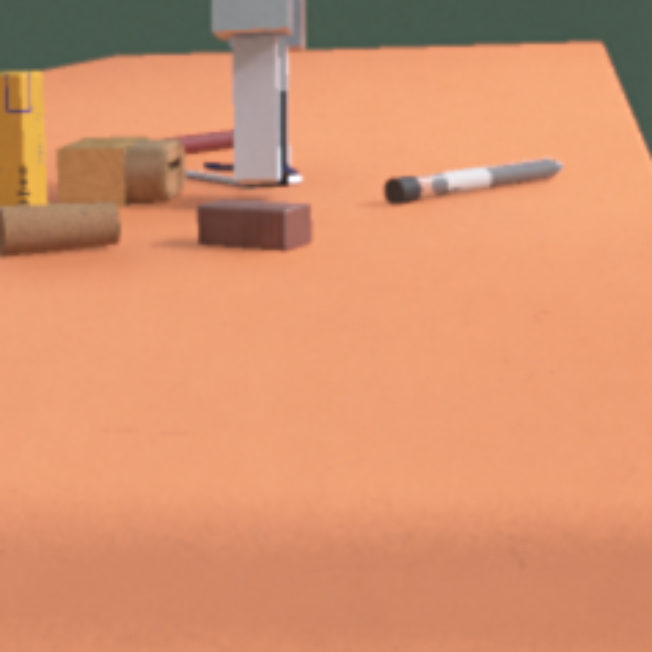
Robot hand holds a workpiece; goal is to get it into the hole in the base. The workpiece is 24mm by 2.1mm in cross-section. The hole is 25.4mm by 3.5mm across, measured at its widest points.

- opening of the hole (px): (174,164)
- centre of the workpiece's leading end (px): (209,166)
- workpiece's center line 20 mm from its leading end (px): (262,169)
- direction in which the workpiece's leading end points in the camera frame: [-0.95, -0.06, 0.30]
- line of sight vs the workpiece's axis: 79.1 deg
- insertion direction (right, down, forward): [-0.96, 0.00, 0.27]
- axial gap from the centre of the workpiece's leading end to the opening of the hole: 15 mm
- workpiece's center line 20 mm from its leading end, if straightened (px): (262,166)
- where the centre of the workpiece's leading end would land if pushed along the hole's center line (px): (169,167)

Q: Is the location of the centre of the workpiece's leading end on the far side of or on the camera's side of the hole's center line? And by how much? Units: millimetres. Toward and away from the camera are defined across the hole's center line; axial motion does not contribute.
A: Unclear from this view: somewhere between 21 mm to the camera's side and 3 mm to the far side. A closer look or another angle would help.

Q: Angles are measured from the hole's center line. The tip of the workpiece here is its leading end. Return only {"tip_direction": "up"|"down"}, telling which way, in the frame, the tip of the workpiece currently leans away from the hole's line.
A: {"tip_direction": "up"}
